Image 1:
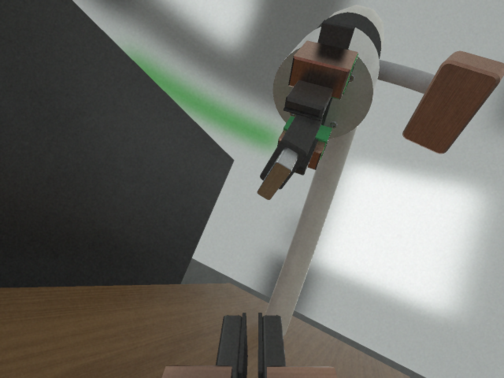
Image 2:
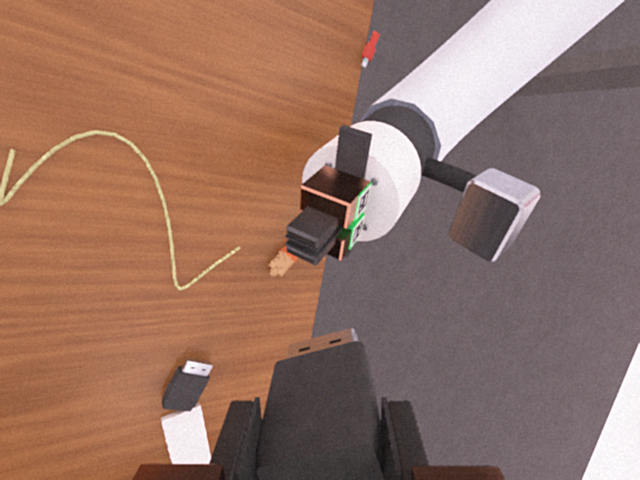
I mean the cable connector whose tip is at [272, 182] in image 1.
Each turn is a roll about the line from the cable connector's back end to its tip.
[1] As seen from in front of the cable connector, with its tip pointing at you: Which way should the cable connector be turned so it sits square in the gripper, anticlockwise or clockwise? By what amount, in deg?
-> 17° anticlockwise

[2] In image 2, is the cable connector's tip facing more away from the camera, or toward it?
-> Away

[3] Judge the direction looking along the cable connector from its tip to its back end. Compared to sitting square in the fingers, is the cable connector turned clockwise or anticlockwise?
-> Clockwise

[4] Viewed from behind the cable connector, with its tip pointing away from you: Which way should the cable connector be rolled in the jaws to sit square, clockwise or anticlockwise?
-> Clockwise
